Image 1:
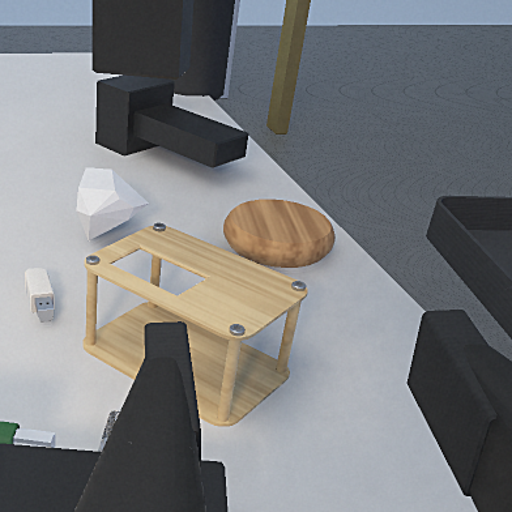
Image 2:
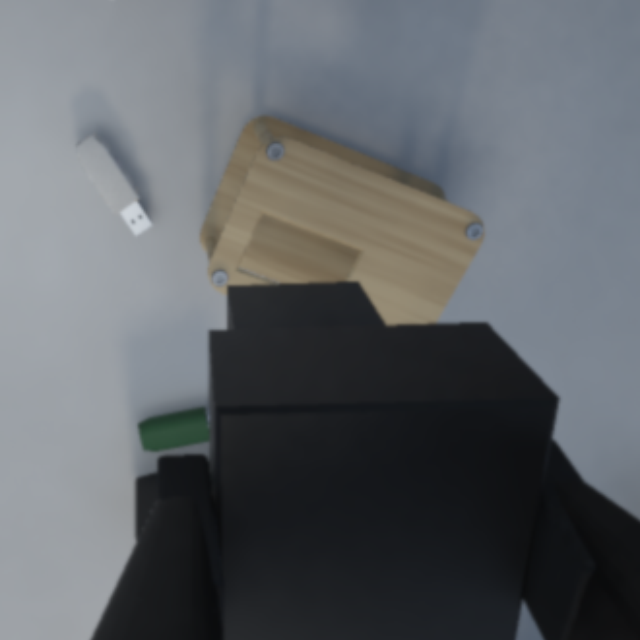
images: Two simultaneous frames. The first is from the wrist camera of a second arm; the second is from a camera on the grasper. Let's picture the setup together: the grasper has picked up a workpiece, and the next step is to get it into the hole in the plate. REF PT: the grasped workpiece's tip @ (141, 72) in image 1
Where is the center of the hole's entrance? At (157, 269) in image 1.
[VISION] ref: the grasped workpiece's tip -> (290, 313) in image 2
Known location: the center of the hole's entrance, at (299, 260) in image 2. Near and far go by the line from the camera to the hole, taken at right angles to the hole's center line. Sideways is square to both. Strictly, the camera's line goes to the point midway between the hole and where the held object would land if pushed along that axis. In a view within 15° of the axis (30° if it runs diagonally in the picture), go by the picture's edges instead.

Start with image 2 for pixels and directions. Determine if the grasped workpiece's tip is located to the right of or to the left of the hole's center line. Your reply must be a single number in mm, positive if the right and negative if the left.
-9.6
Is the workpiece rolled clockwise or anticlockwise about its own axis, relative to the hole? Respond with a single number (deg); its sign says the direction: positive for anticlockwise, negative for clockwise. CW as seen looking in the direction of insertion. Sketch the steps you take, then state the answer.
Across its tip, its midline runs from (231, 315) to (351, 312)
Matched to the hole, that would run from (236, 292) to (344, 334)
So it's rolled about 23° anticlockwise
=> 23
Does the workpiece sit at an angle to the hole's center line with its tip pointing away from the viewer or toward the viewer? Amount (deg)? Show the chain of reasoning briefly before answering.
If it were straight, the workpiece would be seen about 23° from end-on
It's seen about 19° from end-on
Its back end leans 23 - 19 = 4° toward the viewer, so its tip points away from the viewer
=> 4° away
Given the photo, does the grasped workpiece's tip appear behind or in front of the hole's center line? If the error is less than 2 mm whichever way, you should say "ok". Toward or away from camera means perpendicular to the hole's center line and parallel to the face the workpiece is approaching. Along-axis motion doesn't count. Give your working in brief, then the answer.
Image 2: tip at (290, 313), hole at (299, 260)
Image 1: tip at (141, 72), hole at (157, 269)
Let g be the gap along the axis, d the offset away from image 2's camera, and s the offset to the right in image 2
s ≈ -9.6 mm
In image 2 it looks 11.7 mm out along the axis: 0.34 g + 0.94 d + 0.04 s = 11.7
In image 1 it looks 78.4 mm out along the axis: 0.87 g - 0.48 d + 0.11 s = 78.4
Solving: g = 82.0 mm, d = -16.8 mm
=> In front
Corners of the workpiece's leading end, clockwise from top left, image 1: (96, 72), (108, 65), (185, 71), (176, 79)
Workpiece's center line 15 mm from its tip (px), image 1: (142, 32)
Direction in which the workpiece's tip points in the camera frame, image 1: [-0.01, 0.86, 0.50]
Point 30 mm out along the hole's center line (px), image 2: (314, 287)
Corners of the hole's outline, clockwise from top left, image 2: (263, 213), (361, 251), (334, 304), (238, 269)
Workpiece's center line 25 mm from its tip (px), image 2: (301, 344)
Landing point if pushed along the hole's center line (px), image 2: (255, 232)
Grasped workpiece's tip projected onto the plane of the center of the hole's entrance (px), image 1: (130, 251)
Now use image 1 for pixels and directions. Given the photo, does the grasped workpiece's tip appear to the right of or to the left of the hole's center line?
Left
